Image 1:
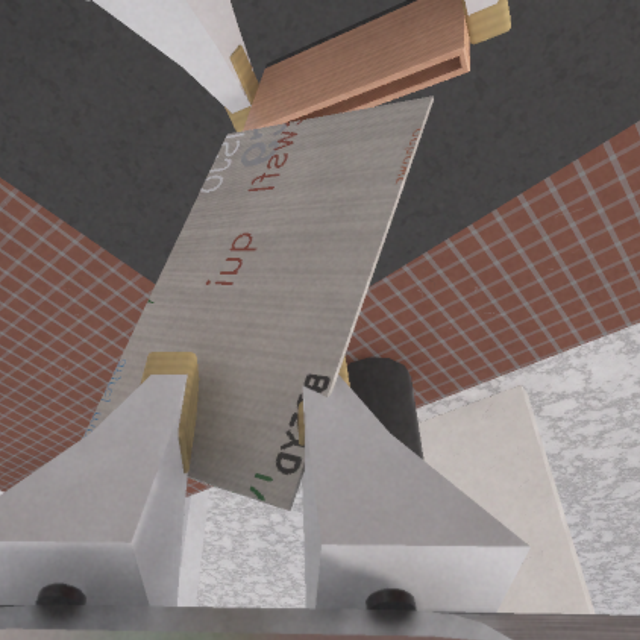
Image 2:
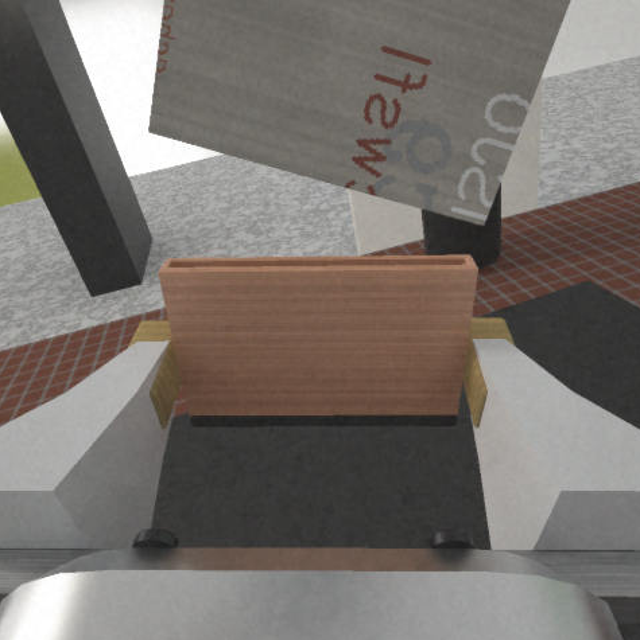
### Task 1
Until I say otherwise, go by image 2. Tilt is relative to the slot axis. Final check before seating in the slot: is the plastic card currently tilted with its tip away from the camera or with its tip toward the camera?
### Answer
It is tilted with its tip 8° toward the camera.
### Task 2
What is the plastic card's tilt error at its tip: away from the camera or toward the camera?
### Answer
The tip is off by 8° toward the camera.
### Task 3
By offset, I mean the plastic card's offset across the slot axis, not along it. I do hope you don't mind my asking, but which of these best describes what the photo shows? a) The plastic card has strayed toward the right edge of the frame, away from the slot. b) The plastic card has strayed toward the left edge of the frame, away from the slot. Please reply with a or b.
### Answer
a
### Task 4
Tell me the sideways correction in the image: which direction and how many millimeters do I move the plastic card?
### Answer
Left, 1.1 mm
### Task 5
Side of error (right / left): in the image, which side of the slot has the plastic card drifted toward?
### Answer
Right
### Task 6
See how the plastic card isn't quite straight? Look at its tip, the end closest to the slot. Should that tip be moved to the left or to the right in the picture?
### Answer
Right
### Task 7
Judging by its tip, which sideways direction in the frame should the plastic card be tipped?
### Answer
Right
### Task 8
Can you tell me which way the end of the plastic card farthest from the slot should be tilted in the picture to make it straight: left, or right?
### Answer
Left
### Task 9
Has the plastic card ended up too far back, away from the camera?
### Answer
No
